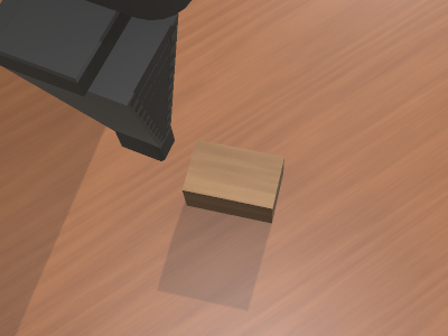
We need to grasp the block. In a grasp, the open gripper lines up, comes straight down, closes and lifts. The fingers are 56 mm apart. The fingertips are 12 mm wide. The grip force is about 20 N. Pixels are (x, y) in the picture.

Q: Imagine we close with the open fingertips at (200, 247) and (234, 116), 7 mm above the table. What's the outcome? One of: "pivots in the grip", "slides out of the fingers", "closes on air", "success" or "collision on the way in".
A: success
